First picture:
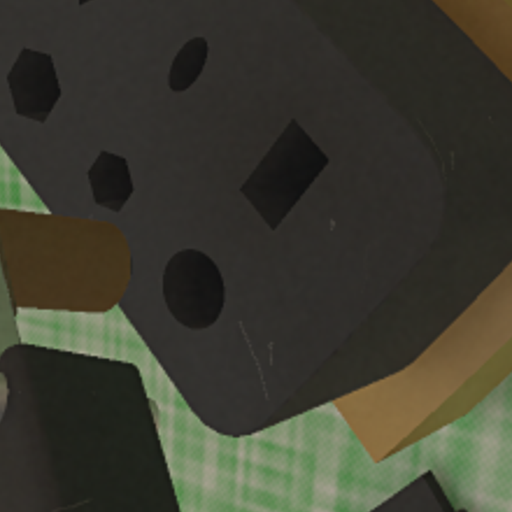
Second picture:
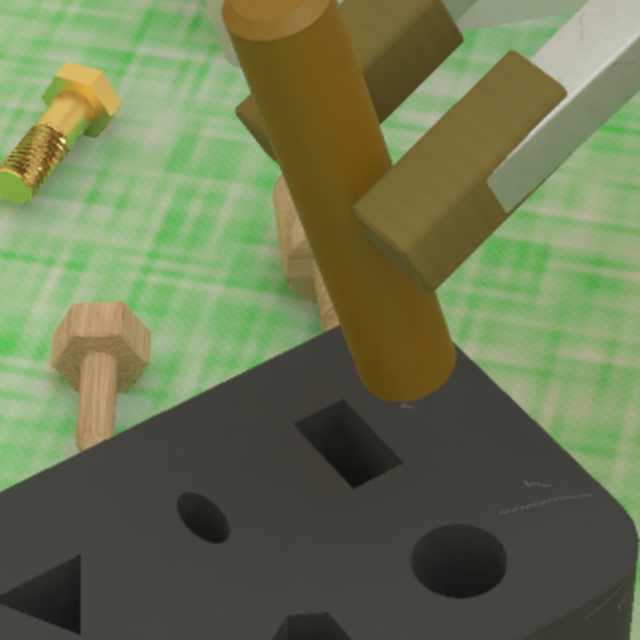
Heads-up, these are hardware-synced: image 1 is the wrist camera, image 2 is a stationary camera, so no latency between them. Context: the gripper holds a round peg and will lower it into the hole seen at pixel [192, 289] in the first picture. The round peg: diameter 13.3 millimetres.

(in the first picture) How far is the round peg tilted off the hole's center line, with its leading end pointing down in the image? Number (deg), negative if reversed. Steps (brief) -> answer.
Leading end at x=108, y=268
10 mm back along its center line: x=55, y=262
If it were straight, that would be at x=60, y=278
The difference has a component of 16.5 px up in the image
At about 7.15 px/mm, that's 16.5 / 7.15 = 2.3 mm
Its rear end leans asin(2.3 / 10) = 13° that way, so its leading end points down in the image
=> 13

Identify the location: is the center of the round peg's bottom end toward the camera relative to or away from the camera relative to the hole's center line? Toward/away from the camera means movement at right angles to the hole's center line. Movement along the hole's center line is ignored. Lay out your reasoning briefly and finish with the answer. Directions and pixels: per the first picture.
The first picture: leading end at x=108, y=268, hole at x=192, y=289
The second picture: leading end at x=410, y=370, hole at x=459, y=560
Let g be the gap along the axis, d the offset away from the first picture's camera, and s the offset downward in the first picture
s ≈ -6.2 mm
In the first picture it looks 11.3 mm out along the axis: 0.64 g + 0.77 d + 0.02 s = 11.3
In the second picture it looks 25.4 mm out along the axis: 0.65 g - 0.76 d + 0.09 s = 25.4
Solving: g = 29.1 mm, d = -9.3 mm
=> Toward

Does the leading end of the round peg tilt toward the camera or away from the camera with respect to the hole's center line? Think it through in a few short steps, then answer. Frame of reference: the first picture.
If it were straight, the round peg would be seen about 44° from end-on
It's seen about 49° from end-on
Its rear end leans 49 - 44 = 5° away from the camera, so its leading end points toward the camera
=> Toward

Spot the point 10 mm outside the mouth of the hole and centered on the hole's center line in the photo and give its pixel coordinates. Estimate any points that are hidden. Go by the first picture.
x=155, y=298

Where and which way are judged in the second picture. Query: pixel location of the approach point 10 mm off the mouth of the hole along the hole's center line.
x=460, y=513

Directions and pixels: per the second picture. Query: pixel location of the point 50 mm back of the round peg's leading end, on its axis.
x=317, y=113

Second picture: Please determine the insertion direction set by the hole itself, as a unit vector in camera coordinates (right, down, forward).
[0.04, 0.73, 0.69]

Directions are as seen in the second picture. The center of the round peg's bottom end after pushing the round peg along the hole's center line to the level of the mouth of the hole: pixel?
x=410, y=512

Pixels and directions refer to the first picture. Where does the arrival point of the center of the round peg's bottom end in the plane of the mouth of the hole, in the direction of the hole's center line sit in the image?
x=227, y=243

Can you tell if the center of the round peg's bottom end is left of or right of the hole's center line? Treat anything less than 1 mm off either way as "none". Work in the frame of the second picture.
Left

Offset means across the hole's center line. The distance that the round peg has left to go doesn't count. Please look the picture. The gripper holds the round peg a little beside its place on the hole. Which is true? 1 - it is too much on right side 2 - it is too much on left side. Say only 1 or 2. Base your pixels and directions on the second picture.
2
